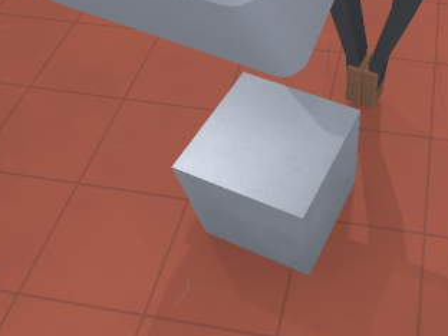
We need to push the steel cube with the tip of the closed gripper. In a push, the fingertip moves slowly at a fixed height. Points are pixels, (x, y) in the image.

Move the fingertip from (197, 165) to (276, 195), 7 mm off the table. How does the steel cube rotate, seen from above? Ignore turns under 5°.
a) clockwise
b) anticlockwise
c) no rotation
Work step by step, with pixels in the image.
In the image, it goes mostly right.
The center of mass is at (277, 175). Projected to the push's height, it's at (281, 198).
The push's line passes through the center of mass.
Pushing right, through the center of mass, slides it with almost no turn.
Answer: c
